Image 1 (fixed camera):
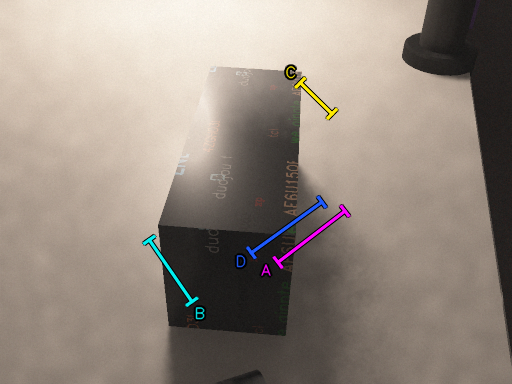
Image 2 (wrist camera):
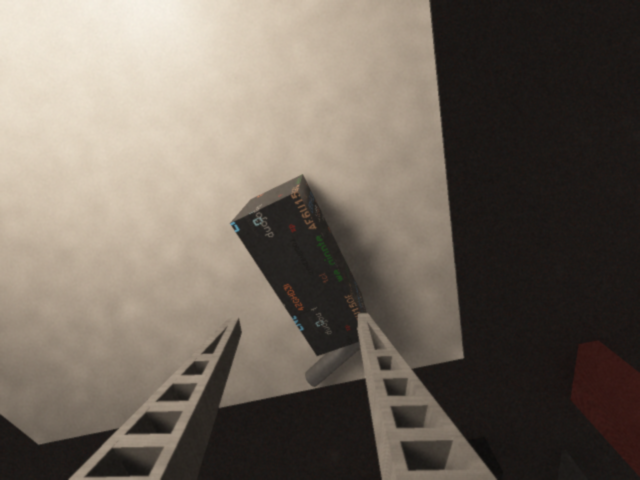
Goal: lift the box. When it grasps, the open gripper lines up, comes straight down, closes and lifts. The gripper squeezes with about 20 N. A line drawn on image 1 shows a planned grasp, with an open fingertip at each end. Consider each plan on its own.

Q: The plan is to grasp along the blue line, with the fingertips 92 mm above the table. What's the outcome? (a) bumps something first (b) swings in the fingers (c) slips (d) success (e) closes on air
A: e

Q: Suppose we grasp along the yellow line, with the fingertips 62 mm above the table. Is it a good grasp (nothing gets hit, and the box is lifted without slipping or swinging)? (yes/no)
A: no
